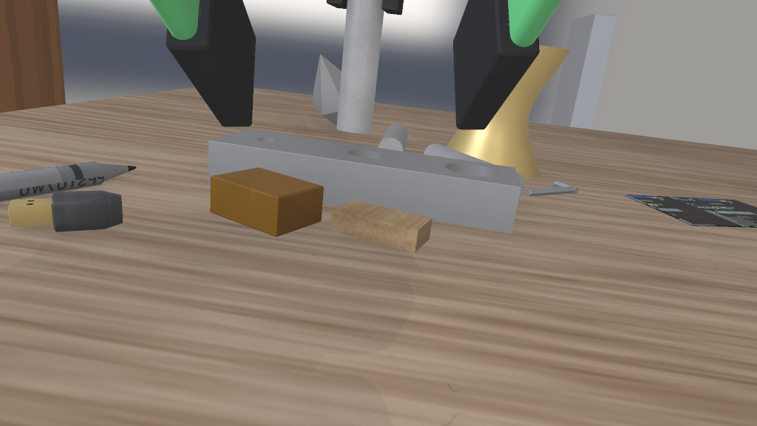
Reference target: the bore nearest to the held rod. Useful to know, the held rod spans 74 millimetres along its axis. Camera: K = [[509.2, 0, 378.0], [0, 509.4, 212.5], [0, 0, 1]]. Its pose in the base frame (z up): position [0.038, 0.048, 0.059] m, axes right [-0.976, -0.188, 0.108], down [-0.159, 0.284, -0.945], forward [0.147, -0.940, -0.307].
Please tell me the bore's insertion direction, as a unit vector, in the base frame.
[0.00, 0.00, -1.00]
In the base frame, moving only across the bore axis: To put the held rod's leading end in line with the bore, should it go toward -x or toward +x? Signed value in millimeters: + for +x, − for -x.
-7
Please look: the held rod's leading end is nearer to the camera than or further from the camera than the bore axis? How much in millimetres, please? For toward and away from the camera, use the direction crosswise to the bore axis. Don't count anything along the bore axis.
Unclear from this view: probably between 5 mm nearer and 6 mm further. A closer look or another angle would help.
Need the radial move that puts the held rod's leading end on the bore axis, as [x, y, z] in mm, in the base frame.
[-7.3, 0.2, 0.0]
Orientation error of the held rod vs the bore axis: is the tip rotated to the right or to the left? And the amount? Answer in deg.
0°
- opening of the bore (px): (366, 154)
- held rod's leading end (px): (353, 130)
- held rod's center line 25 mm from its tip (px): (358, 77)
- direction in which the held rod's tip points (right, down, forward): [-0.11, 0.95, 0.31]
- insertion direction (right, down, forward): [-0.11, 0.95, 0.31]
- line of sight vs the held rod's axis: 81°
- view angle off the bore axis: 78°
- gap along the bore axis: 11 mm
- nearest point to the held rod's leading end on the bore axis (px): (368, 132)
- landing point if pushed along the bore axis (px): (351, 151)
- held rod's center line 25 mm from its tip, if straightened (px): (358, 77)
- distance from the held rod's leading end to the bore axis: 7 mm
